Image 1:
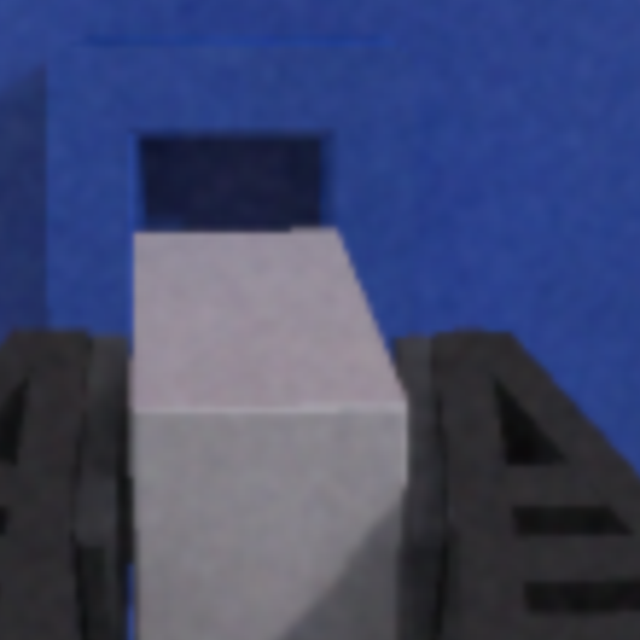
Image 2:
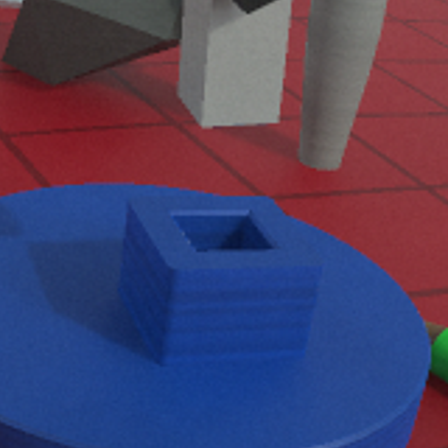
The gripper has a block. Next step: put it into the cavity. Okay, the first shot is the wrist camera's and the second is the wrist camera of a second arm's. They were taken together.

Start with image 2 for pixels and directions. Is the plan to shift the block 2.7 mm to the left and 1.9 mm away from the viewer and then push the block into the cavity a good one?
Not yet. That move goes the wrong way. Swing the block's back end 3.0 deg to the right and 4.8 deg away from the viewer, pivoting on its tip. Move the block 2.7 mm to the right and 1.9 mm away from the viewer. Then push it straight in.

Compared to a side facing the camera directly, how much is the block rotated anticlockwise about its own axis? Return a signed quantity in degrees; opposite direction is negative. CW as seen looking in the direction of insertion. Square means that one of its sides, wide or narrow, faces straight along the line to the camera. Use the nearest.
21.0
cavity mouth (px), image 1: (230, 230)
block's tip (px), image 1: (235, 327)
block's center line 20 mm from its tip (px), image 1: (250, 418)
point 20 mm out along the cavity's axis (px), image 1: (226, 271)
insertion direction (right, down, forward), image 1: [0.01, -0.03, 1.00]
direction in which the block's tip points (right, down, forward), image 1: [-0.04, -0.12, 0.99]
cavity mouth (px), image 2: (223, 229)
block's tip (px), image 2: (227, 109)
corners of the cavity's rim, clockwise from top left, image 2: (172, 212), (247, 211), (276, 247), (197, 249)
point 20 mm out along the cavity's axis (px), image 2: (239, 131)
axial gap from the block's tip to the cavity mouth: 24.4 mm
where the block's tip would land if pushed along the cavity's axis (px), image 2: (208, 231)
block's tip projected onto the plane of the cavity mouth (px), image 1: (239, 270)
